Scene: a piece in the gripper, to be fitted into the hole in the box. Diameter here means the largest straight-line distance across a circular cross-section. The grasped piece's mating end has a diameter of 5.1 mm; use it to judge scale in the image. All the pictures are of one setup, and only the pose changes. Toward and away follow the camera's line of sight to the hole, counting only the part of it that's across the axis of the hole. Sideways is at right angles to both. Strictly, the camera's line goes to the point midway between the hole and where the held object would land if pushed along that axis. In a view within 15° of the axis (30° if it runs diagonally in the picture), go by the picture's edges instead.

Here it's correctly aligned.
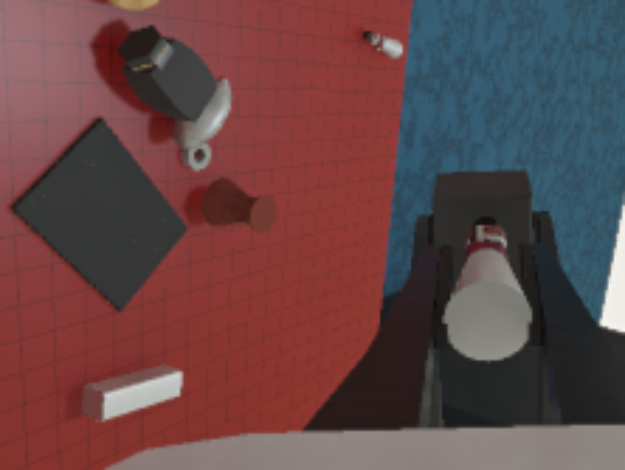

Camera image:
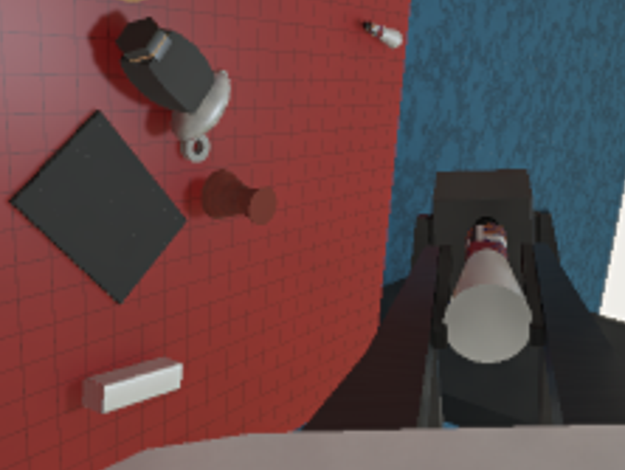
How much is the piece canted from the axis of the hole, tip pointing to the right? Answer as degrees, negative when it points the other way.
0.0
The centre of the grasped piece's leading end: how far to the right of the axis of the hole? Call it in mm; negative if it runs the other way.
0.0
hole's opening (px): (486, 228)
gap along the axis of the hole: 1.6 mm

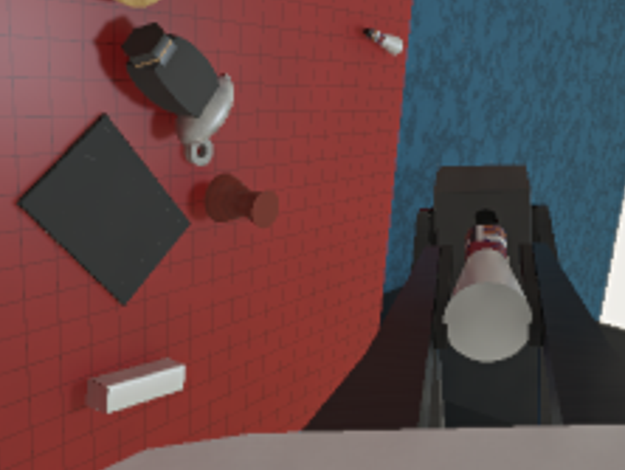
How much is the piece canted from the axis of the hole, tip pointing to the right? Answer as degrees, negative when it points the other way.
0.0
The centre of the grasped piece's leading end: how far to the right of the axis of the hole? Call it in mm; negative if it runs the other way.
0.0
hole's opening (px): (485, 220)
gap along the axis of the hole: 7.1 mm

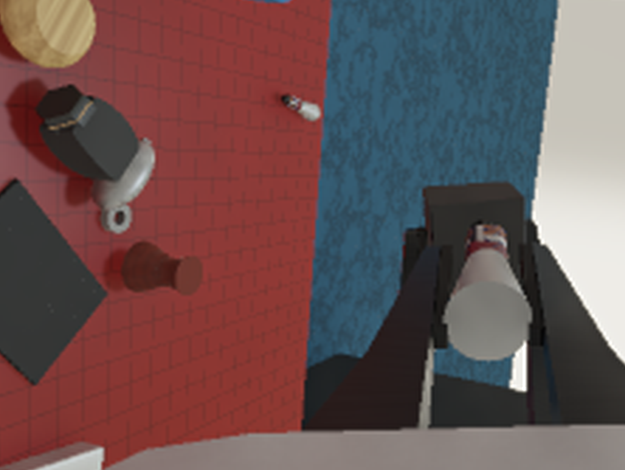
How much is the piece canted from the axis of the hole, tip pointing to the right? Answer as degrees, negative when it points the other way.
10.0
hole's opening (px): (481, 231)
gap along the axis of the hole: 7.1 mm

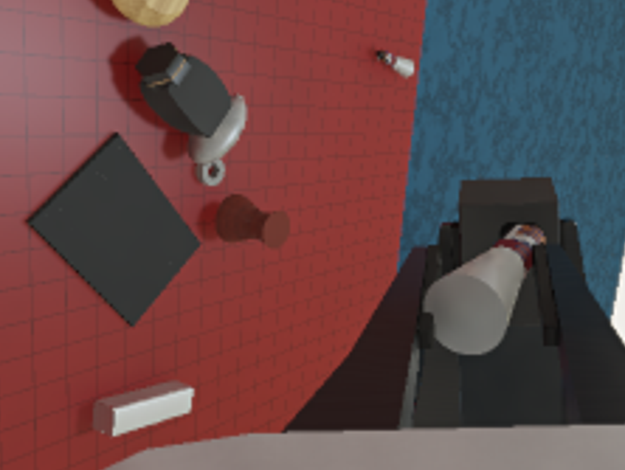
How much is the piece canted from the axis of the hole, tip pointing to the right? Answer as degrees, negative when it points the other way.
17.9
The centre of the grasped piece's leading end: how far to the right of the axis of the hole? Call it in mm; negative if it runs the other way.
4.1
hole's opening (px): (511, 234)
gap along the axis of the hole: 0.9 mm

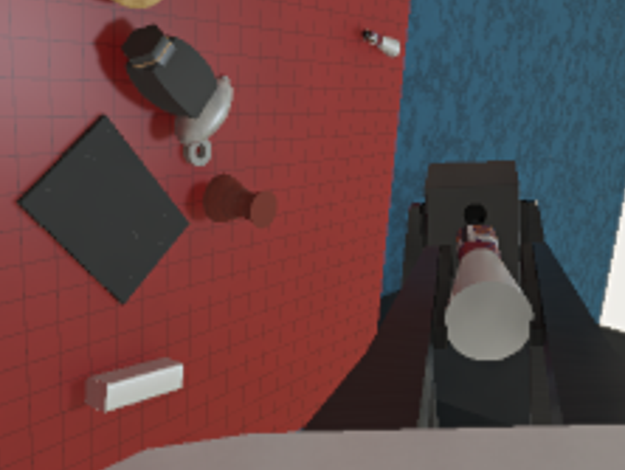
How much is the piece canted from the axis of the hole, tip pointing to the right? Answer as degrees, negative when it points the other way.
-3.4
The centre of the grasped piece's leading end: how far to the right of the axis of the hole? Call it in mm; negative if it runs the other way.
0.0
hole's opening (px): (475, 214)
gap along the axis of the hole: 11.2 mm

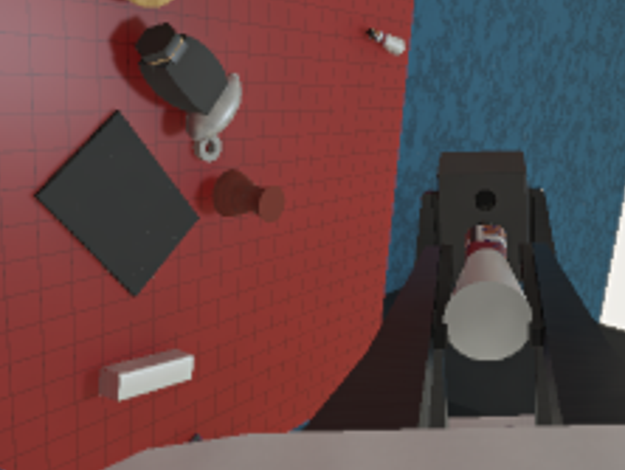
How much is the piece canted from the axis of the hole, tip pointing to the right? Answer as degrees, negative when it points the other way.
-0.2
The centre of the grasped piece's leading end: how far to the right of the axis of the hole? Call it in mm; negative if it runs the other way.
-0.1
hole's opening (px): (485, 200)
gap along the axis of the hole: 21.8 mm

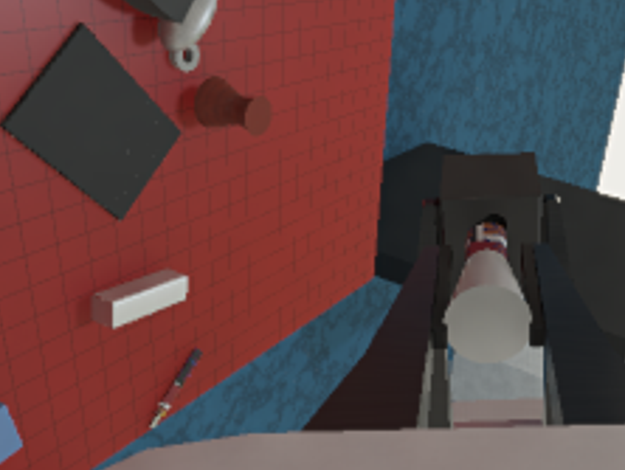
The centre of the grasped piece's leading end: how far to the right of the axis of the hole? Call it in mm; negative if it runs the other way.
-1.8
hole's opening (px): (494, 224)
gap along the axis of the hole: 2.2 mm
